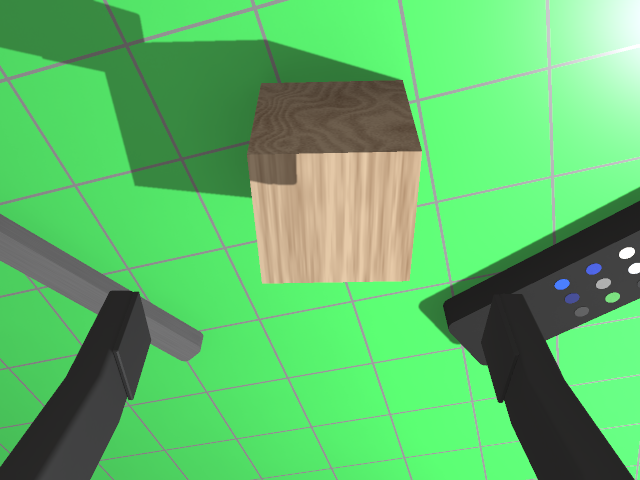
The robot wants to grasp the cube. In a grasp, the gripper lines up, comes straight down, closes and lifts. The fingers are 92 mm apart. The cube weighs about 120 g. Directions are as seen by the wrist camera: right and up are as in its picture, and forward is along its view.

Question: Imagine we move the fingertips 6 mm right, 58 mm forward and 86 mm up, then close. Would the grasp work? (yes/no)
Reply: no

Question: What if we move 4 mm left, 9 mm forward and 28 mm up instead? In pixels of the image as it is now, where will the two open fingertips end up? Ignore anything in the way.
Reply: [142, 213] and [464, 216]

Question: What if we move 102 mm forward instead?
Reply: [214, 285] and [420, 287]

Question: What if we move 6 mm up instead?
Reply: [145, 292] and [486, 295]

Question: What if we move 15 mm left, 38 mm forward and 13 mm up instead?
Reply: [136, 262] and [410, 264]

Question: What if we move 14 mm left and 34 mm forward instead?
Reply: [135, 302] and [415, 304]

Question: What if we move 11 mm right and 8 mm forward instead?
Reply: [193, 312] and [517, 314]

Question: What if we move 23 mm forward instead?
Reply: [168, 306] and [465, 308]
